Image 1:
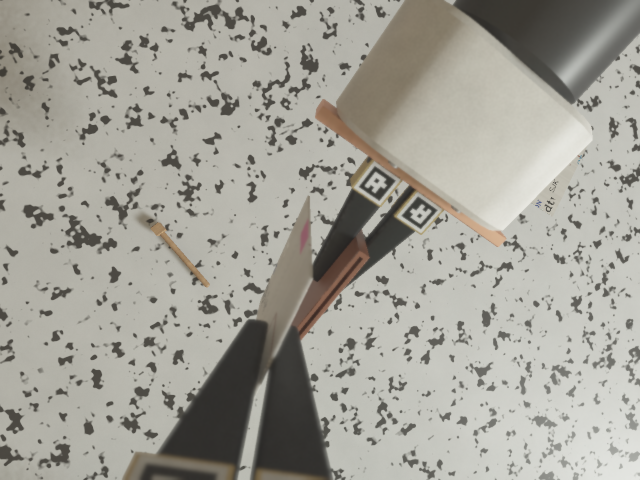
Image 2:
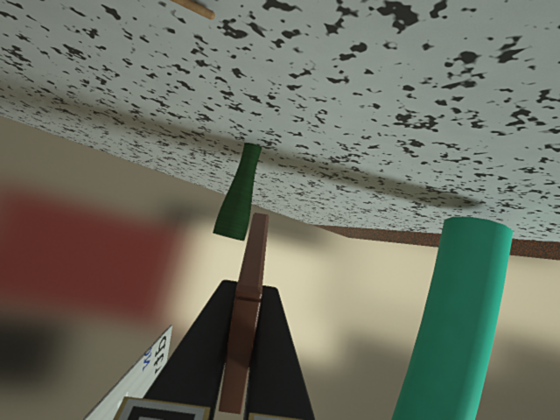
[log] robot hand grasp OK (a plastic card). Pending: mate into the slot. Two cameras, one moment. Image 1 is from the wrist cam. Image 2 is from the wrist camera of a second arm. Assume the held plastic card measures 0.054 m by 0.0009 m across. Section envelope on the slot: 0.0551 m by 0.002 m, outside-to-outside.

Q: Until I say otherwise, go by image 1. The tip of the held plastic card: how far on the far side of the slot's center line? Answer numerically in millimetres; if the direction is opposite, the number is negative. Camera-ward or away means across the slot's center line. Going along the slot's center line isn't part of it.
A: -27.7
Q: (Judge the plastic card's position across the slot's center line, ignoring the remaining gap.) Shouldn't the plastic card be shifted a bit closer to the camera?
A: No
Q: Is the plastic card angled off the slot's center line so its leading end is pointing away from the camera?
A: Yes
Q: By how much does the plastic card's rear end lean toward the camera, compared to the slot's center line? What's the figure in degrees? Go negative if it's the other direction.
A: +6
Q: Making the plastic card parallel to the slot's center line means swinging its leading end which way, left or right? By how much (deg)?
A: 1° right
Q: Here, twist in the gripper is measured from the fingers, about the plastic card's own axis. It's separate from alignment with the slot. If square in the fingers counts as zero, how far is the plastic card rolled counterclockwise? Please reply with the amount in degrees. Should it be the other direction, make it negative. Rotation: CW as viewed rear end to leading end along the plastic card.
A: -13
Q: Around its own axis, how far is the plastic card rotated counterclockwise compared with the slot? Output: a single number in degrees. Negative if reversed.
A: +10
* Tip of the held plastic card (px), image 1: [284, 250]
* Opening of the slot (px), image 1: [327, 299]
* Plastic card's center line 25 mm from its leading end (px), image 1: [280, 272]
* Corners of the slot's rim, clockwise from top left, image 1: [359, 257], [362, 259], [297, 338], [294, 337]
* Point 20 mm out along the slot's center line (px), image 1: [328, 324]
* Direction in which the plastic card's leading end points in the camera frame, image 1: [-0.03, -0.32, 0.95]
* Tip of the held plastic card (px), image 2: [133, 365]
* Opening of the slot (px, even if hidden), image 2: [240, 343]
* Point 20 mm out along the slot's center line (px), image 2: [233, 388]
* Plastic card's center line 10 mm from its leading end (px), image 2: [129, 392]
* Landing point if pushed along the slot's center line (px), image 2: [134, 355]
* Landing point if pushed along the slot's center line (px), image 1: [284, 246]
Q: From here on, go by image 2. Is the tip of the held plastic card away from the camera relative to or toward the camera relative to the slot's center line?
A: Toward
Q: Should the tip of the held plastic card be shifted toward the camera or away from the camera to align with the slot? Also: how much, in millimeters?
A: 7.4 mm away
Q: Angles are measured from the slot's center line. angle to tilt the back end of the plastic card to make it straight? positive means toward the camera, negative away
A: -5°
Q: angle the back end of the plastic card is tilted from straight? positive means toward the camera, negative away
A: +5°
